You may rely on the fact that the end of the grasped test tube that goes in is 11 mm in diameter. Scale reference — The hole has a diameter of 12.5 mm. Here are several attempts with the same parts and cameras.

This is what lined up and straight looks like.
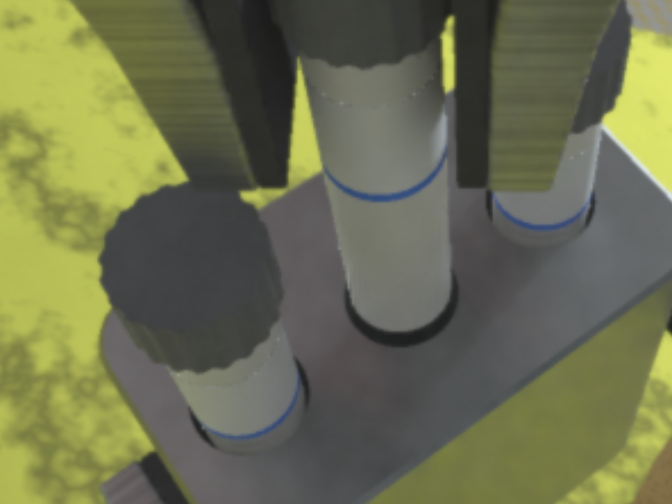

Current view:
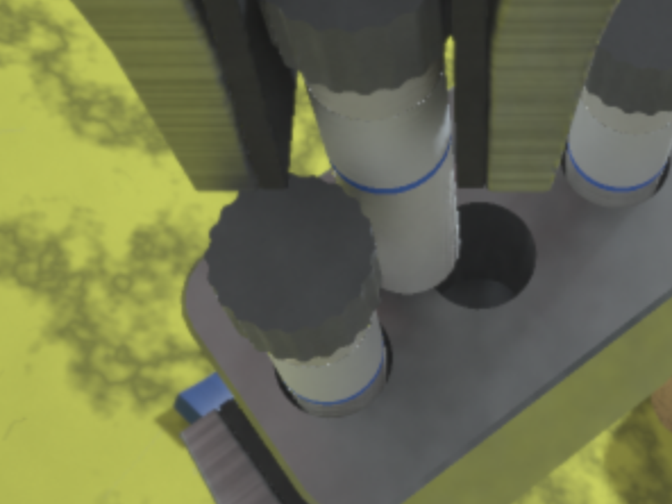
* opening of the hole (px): (479, 254)

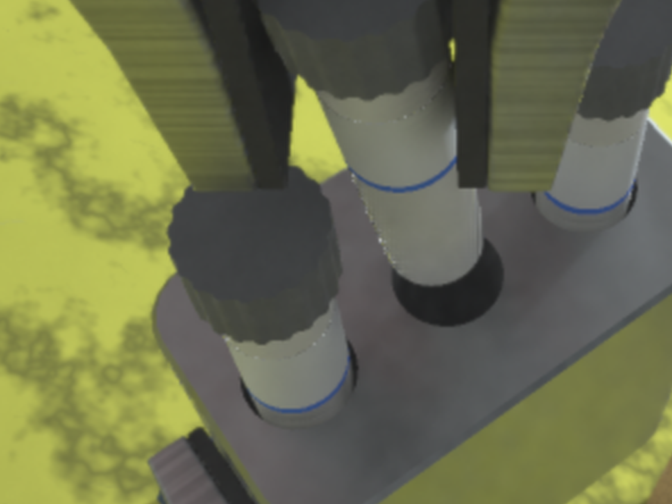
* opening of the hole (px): (447, 274)

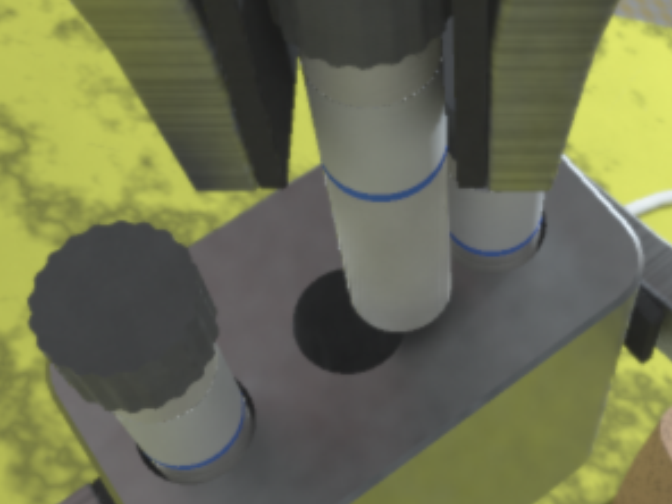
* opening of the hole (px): (349, 319)

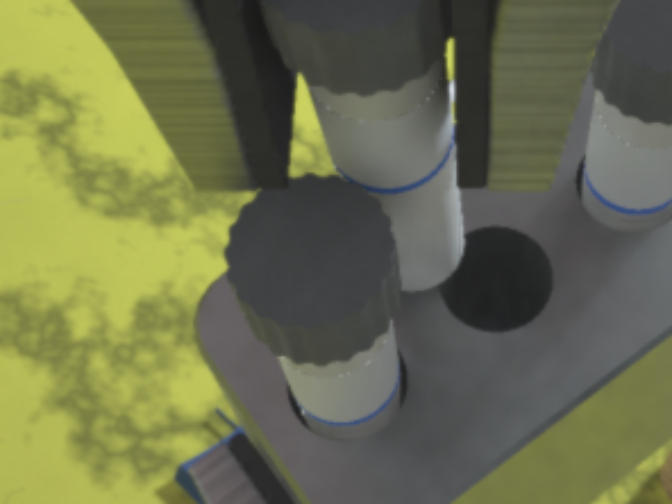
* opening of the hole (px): (495, 278)

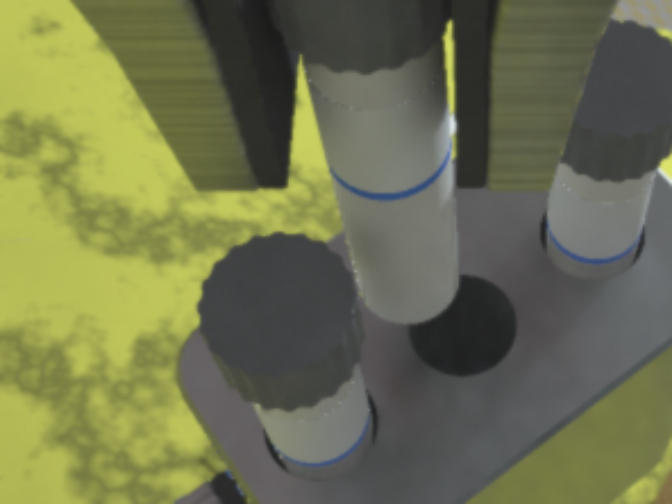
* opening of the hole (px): (462, 324)

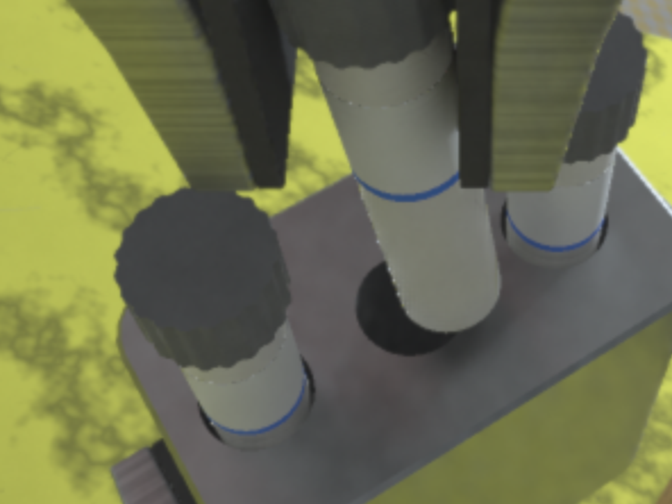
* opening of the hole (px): (411, 303)

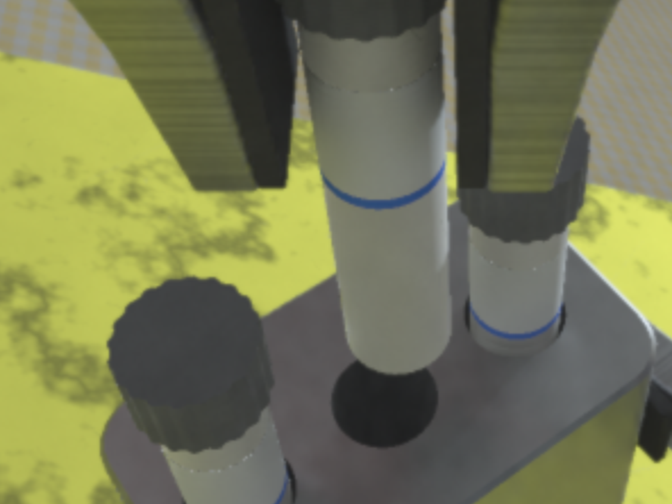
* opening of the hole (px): (384, 398)
